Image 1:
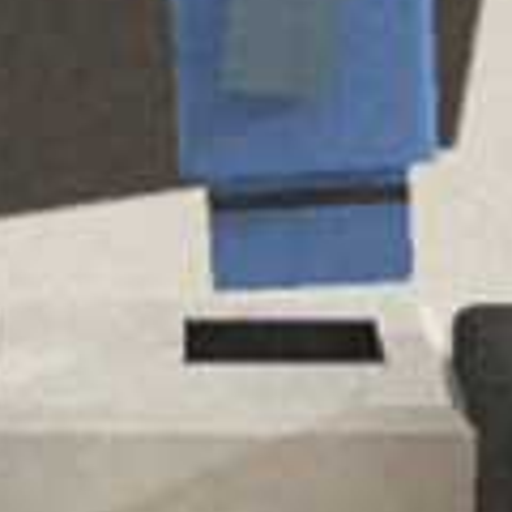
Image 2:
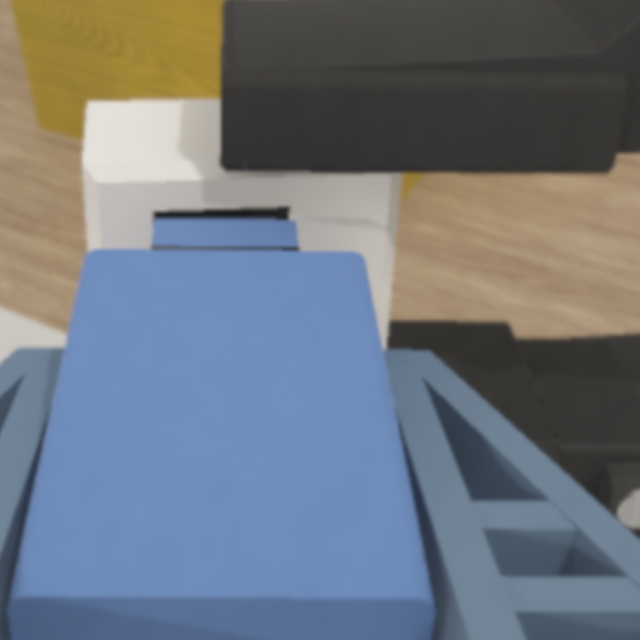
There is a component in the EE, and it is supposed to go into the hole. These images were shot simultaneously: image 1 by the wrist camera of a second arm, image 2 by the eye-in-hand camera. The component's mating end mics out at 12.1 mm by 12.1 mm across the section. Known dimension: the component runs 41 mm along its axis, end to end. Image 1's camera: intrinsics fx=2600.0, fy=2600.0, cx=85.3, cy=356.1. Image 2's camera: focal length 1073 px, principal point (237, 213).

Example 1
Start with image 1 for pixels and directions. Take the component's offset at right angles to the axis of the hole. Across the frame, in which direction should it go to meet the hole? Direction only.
left
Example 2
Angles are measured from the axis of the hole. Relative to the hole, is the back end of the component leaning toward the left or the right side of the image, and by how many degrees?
Toward the left side, 3 degrees
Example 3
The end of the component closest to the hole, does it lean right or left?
It leans right.
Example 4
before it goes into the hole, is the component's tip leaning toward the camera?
yes
